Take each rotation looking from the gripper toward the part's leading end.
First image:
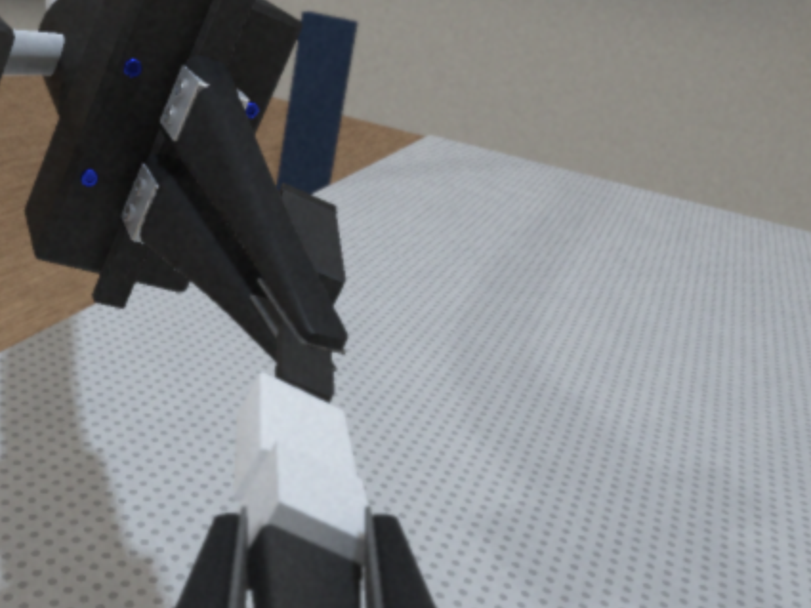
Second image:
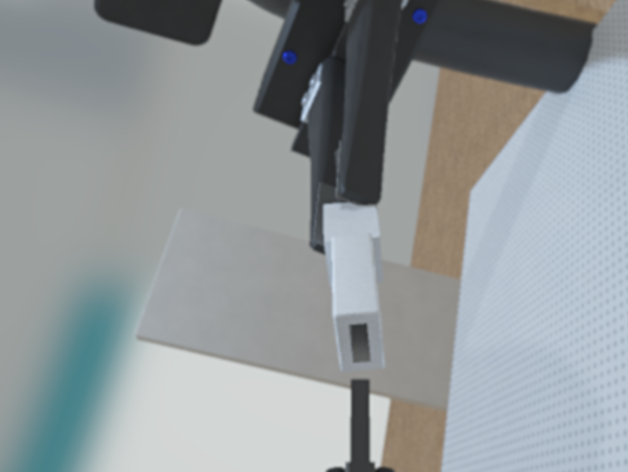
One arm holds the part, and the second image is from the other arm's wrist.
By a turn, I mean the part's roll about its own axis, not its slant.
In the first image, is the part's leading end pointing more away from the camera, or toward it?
away
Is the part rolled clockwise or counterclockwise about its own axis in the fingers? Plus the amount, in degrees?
clockwise, 28°
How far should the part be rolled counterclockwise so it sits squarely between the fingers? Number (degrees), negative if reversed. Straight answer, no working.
28
